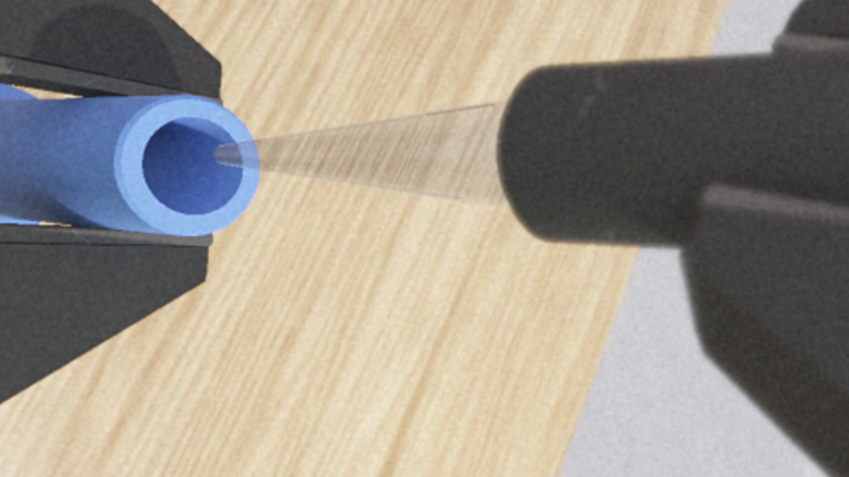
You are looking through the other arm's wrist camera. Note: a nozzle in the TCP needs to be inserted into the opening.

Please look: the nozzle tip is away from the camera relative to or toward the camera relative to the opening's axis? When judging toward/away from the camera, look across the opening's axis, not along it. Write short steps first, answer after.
Leading end at (223,154), opening at (195,166)
Gap along the axis ≈ 10.5 mm
Pushed straight in, it lands at (151,152)
Its miss has a component of 43.5 px toward the camera
Scale that way ≈ 10.95 px/mm
Offset = 43.5 / 10.95 = 4.0 mm
=> Toward

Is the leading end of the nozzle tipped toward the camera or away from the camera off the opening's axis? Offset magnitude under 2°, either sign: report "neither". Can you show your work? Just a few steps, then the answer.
If it were straight, the nozzle would be seen about 33° from end-on
It's seen about 34° from end-on
Its back end leans 34 - 33 = 1° away from the camera, so its leading end points toward the camera
=> neither

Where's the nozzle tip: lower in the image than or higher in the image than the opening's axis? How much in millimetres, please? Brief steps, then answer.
Leading end at (223,154), opening at (195,166)
Gap along the axis ≈ 10.5 mm
Pushed straight in, it lands at (151,152)
Its miss has a component of 12.1 px up in the image
Scale that way ≈ 10.38 px/mm
Offset = 12.1 / 10.38 = 1.2 mm
=> Higher, 1.2 mm

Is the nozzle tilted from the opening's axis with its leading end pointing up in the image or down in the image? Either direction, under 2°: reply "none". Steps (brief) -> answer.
Leading end at (223,154)
50 mm back along its center line: (747,154)
If it were straight, that would be at (741,167)
The difference has a component of 13.5 px up in the image
At about 16.08 px/mm, that's 13.5 / 16.08 = 0.8 mm
Its back end leans asin(0.8 / 50) = 1° that way, so its leading end points down in the image
=> none

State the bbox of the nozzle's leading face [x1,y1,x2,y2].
[213, 145, 232, 164]
